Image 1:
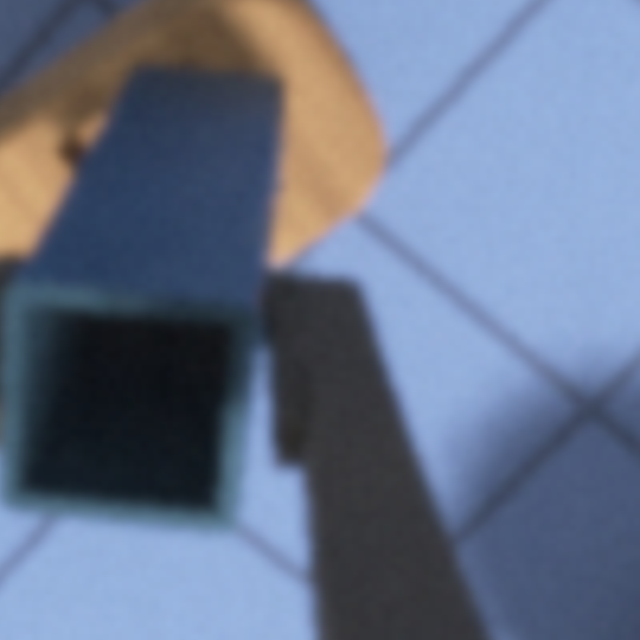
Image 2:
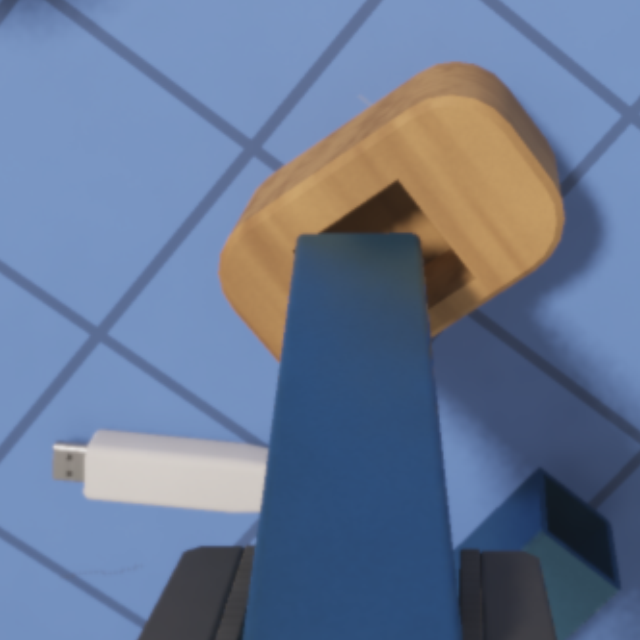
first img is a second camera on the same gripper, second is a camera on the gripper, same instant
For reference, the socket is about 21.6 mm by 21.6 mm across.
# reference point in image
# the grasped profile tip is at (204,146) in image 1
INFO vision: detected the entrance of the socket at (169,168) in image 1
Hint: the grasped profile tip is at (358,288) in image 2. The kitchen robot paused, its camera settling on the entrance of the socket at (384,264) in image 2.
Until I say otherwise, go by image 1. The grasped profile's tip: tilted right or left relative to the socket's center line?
right

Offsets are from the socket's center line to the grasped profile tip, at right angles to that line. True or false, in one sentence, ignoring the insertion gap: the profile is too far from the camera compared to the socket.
False, it is not too far from the camera.

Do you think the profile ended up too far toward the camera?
Yes

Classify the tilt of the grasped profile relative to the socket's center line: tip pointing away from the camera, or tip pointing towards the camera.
away

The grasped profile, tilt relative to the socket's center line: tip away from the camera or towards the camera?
away

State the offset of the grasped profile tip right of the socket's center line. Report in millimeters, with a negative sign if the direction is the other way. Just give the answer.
5
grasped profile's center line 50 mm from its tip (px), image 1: (165,272)
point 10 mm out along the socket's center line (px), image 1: (171,193)
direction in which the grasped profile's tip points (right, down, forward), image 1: [0.12, -0.27, 0.95]
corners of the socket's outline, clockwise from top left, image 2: (291,250), (397,178), (475,278), (371,346)
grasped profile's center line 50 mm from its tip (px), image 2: (355,487)
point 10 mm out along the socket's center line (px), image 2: (378,292)
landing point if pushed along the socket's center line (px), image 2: (359,284)
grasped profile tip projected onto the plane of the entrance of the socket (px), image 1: (203,142)
